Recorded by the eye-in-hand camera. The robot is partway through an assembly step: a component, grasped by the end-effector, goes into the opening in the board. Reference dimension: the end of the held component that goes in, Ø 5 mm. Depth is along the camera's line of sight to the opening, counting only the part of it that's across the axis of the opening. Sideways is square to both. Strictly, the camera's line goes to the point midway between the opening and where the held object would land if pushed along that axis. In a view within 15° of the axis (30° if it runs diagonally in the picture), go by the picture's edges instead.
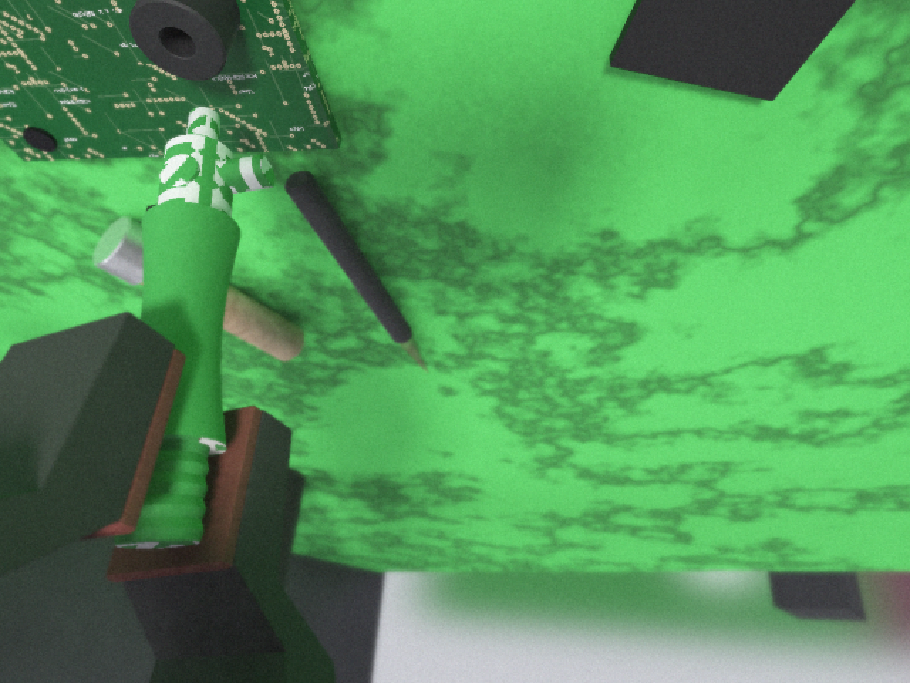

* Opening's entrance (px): (177, 43)
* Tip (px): (205, 117)
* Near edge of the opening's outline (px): (182, 31)
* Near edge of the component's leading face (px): (209, 107)
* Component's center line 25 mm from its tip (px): (191, 244)
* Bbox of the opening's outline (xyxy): [159, 27, 195, 58]
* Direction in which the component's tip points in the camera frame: [-0.08, -0.91, 0.41]
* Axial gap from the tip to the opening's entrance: 3.2 mm
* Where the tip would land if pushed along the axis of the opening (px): (210, 104)
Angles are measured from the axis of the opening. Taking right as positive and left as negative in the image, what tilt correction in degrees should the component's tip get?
10°
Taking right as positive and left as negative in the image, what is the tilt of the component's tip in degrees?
-10°
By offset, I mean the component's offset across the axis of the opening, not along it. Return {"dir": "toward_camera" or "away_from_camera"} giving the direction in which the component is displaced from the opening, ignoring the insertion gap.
{"dir": "away_from_camera"}
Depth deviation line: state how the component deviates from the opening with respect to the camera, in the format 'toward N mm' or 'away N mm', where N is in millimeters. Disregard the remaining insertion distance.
away 8.7 mm
